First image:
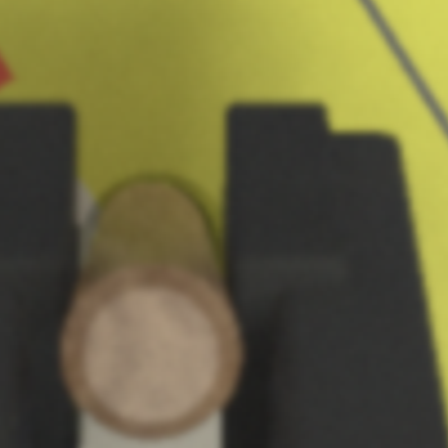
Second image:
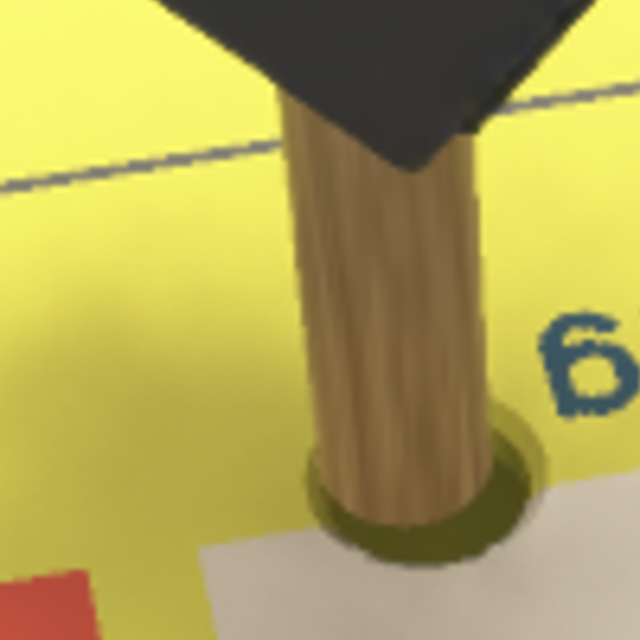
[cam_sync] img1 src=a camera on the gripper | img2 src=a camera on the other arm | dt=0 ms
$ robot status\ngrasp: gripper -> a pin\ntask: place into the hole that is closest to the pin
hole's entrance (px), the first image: (155, 248)
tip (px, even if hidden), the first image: (150, 236)
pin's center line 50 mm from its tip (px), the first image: (150, 300)
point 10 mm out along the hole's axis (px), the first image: (159, 256)
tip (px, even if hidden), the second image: (406, 472)
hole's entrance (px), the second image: (426, 475)
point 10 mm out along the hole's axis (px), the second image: (415, 345)
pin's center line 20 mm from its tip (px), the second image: (384, 209)
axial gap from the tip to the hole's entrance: 0.03 cm
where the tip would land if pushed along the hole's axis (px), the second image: (406, 475)
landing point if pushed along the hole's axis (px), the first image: (150, 236)
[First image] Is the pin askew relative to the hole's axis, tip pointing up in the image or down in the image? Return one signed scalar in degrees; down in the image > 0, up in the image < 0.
-1.3
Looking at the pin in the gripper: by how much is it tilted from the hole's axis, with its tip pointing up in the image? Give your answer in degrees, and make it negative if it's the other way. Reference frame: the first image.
1.3
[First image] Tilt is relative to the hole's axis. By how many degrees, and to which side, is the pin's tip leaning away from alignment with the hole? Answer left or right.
1.8 degrees, right
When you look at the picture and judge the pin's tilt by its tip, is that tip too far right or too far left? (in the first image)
The tip is too far right.
